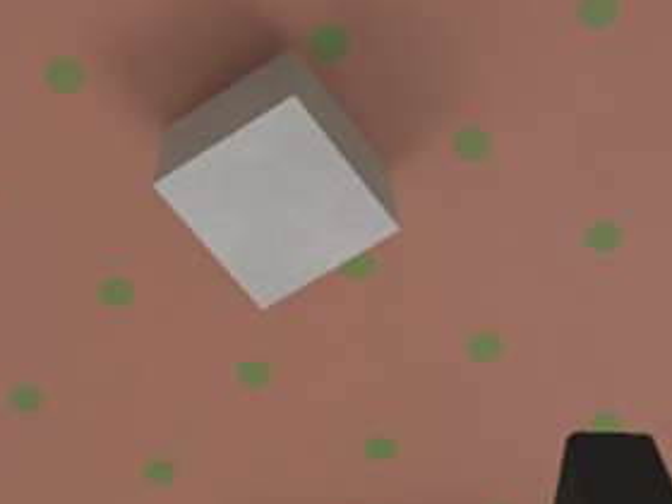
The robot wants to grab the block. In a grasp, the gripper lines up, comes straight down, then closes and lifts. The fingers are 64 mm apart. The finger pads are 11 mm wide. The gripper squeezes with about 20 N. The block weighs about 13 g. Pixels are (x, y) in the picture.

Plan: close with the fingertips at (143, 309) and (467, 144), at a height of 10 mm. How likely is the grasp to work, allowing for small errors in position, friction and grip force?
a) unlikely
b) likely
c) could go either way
b
